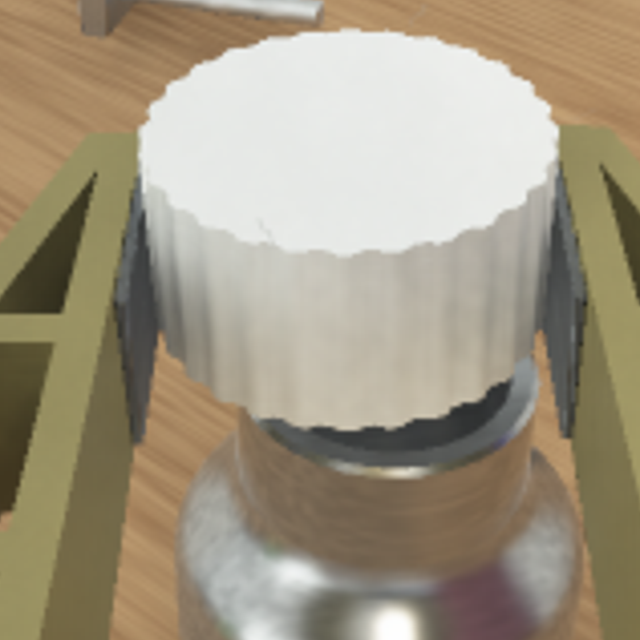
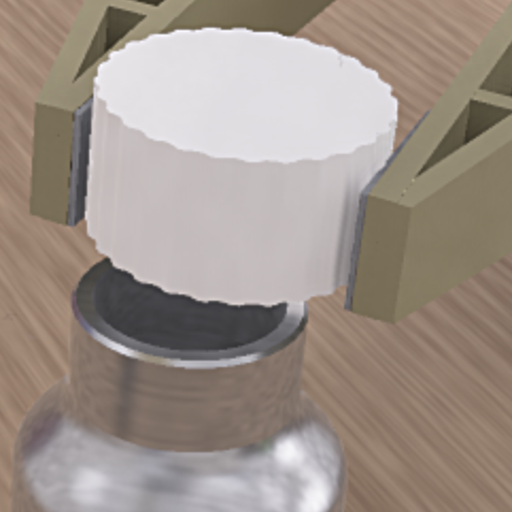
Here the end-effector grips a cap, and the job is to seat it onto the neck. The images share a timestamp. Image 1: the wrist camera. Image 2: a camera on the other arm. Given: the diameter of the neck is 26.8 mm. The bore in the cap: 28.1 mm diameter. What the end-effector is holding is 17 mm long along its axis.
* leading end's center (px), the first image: [350, 298]
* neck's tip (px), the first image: [387, 365]
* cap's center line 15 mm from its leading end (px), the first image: [348, 148]
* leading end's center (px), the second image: [231, 227]
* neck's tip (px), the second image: [189, 298]
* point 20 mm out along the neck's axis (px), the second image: [200, 138]
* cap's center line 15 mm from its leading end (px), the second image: [244, 105]
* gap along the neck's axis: 9.1 mm
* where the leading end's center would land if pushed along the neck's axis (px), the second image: [225, 298]
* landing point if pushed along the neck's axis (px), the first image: [347, 379]
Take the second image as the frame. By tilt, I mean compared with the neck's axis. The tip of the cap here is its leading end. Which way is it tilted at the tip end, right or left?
left
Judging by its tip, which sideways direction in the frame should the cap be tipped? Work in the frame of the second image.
Right
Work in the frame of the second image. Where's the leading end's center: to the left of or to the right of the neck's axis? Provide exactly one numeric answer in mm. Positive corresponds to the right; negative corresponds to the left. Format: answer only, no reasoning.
+4.0
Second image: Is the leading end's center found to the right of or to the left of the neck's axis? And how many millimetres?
right, 4.0 mm
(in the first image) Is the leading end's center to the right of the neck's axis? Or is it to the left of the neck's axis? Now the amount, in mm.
left, 3.5 mm
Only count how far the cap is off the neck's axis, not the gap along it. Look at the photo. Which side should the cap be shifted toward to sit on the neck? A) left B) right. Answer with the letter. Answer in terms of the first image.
B
